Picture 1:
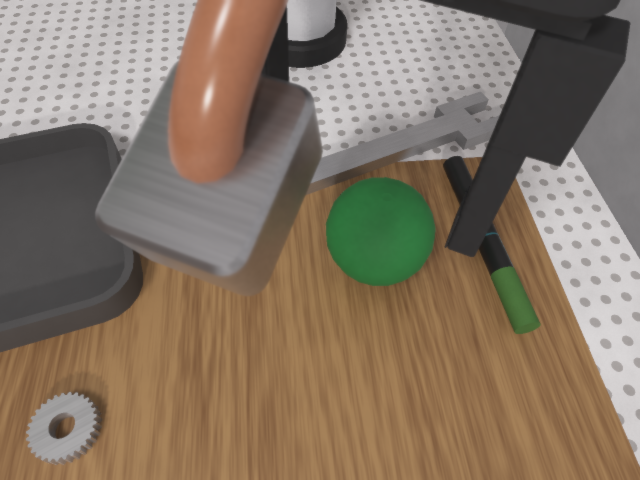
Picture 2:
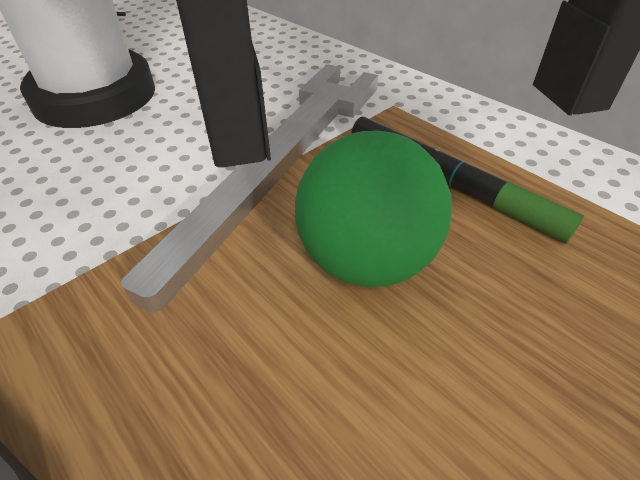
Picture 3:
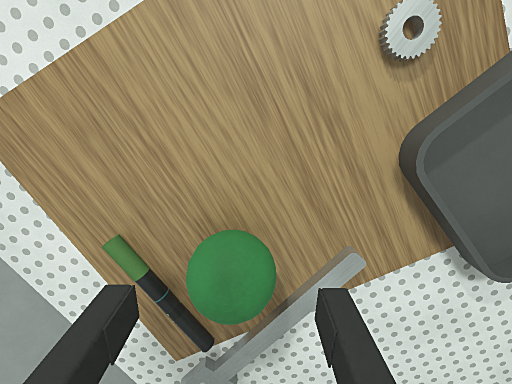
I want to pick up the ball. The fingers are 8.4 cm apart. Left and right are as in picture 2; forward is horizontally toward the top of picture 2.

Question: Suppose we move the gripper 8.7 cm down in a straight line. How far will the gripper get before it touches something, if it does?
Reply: All the way
